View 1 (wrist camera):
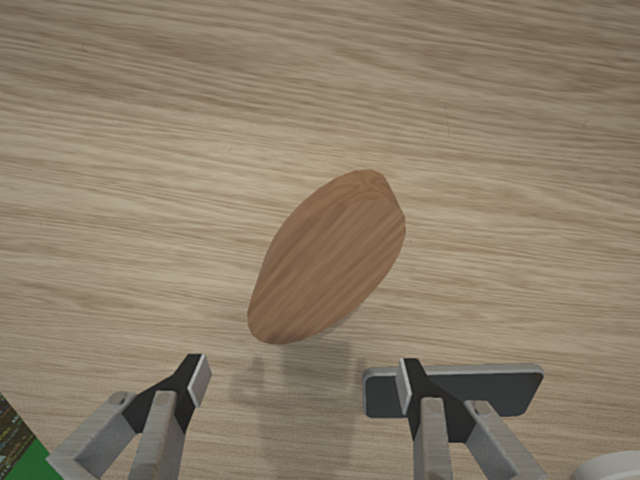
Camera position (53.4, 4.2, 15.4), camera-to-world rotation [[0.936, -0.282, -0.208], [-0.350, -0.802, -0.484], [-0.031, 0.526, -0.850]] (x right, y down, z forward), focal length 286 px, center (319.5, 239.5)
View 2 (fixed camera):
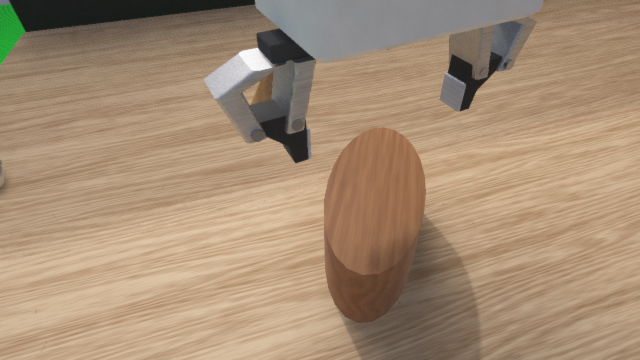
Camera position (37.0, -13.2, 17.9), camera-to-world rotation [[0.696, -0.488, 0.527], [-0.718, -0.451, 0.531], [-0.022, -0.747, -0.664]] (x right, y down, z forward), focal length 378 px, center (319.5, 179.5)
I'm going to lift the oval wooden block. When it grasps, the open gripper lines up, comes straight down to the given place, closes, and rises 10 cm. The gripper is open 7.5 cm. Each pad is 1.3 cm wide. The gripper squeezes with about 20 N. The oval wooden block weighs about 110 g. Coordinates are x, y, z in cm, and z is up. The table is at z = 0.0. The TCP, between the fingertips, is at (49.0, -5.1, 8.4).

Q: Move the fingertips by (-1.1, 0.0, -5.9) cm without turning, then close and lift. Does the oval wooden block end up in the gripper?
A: No

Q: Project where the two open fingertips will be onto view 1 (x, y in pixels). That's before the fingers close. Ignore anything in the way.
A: (229, 277) and (357, 279)

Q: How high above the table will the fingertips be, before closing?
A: 2.5 cm
